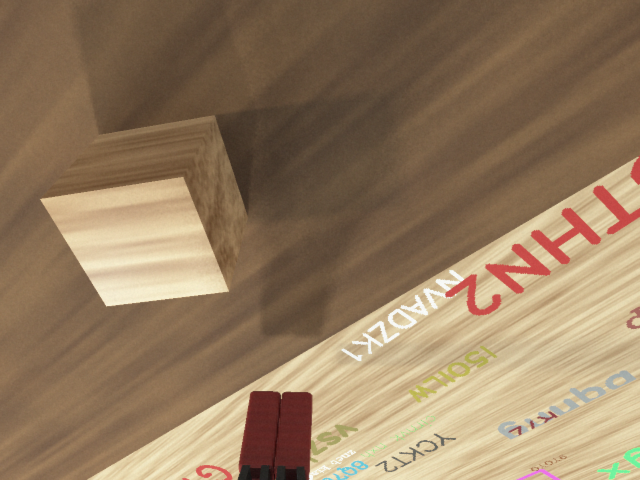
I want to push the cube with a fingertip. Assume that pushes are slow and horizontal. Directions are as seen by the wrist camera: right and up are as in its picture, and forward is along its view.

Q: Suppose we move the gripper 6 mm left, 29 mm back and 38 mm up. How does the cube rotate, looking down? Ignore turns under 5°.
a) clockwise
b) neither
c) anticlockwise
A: c

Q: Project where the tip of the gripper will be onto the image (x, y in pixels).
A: [236, 245]

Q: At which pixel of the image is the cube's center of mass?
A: [161, 209]

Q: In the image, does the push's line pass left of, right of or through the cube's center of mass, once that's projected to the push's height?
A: Right of it

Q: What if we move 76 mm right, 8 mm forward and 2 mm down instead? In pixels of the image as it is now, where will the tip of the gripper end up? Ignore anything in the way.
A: [575, 399]

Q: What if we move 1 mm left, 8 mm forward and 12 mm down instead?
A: [279, 437]
